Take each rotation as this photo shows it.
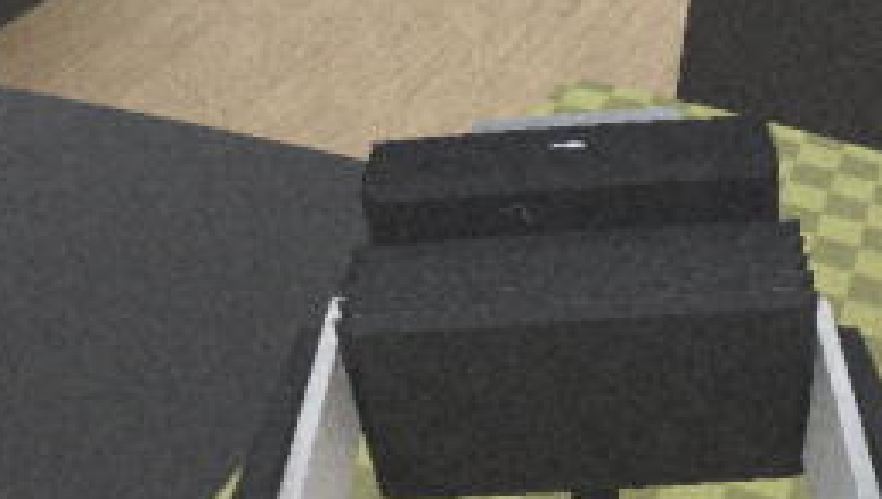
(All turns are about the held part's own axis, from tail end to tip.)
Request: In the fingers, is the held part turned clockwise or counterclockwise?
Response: counterclockwise

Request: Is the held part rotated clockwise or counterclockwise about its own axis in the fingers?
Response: counterclockwise
